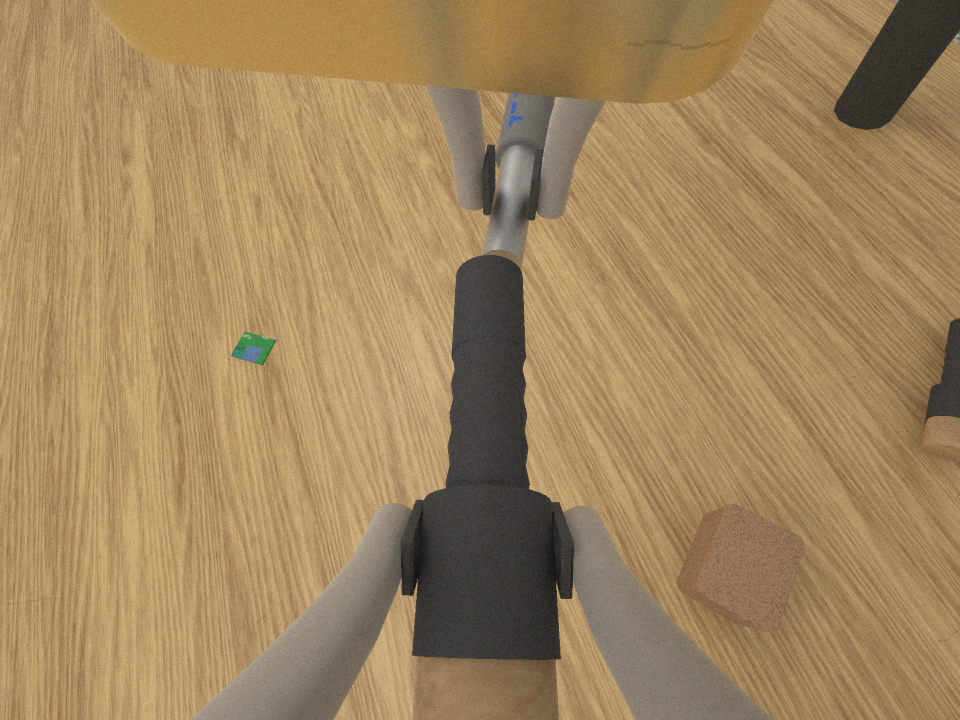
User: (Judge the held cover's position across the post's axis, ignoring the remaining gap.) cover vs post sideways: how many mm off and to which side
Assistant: 2.3 mm, left

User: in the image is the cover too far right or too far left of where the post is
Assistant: too far left

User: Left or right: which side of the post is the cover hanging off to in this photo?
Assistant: left

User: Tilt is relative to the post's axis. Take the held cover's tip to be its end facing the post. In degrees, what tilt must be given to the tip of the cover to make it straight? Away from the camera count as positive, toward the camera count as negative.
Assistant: -6°

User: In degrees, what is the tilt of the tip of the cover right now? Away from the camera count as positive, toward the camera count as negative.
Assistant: +6°

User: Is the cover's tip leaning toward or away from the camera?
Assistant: It's leaning away from the camera.

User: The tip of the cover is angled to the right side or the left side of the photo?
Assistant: It is angled to the left side.

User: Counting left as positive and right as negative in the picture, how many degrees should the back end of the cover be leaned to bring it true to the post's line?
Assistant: 8°

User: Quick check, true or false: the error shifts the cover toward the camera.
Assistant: True

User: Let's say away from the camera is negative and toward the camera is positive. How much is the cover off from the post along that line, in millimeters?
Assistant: +3.4 mm

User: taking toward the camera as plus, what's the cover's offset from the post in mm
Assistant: +3.4 mm
